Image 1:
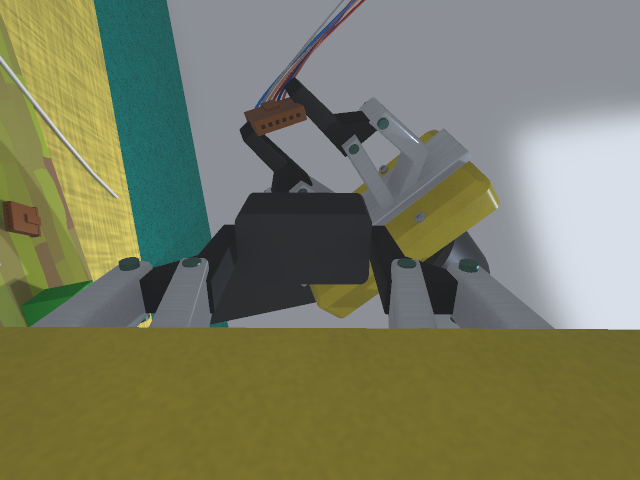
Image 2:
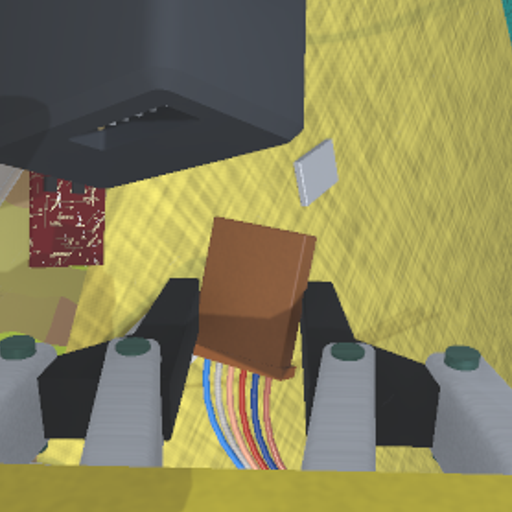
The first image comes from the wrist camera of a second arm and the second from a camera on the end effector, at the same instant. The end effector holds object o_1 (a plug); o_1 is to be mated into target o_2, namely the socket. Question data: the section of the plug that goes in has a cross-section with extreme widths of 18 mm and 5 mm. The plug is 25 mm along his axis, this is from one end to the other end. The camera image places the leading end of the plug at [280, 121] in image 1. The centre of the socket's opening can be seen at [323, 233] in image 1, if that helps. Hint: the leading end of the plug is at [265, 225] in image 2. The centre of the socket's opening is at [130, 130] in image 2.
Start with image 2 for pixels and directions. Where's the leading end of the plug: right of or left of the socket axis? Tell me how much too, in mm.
18.9 mm right
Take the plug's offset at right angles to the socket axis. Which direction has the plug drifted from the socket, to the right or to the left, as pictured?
It has drifted to the right.
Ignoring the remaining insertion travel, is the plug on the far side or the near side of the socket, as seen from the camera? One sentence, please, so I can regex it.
It is on the far side.
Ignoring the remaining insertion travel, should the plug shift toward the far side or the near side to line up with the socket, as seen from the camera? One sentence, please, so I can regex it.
It should shift toward the near side.
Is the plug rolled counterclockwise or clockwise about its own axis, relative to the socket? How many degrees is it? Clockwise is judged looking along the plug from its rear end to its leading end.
16 degrees clockwise
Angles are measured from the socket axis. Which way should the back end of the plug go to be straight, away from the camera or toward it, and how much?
Toward the camera, 13 degrees.
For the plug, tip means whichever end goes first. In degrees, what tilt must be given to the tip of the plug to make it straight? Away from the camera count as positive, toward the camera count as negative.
+13°
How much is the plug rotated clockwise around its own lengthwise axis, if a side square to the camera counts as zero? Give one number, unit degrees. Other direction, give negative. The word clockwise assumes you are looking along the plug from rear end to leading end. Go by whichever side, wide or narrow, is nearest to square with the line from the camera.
-27
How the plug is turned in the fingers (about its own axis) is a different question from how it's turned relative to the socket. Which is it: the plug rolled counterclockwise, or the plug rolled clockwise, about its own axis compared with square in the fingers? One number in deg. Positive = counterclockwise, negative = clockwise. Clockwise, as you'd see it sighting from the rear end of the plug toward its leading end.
26
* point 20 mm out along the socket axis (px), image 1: [323, 215]
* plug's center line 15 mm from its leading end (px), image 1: [273, 114]
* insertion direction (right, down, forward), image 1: [0.00, 0.39, -0.92]
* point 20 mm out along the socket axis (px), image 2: [123, 301]
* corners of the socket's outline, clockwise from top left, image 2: [65, 139], [164, 105], [202, 119], [103, 150]
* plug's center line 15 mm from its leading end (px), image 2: [248, 311]
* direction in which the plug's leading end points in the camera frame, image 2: [0.20, -0.97, -0.12]
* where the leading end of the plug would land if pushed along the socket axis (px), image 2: [265, 211]
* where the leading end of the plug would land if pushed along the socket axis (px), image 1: [280, 121]
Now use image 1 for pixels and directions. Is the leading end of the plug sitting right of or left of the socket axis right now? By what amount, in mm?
14.6 mm left
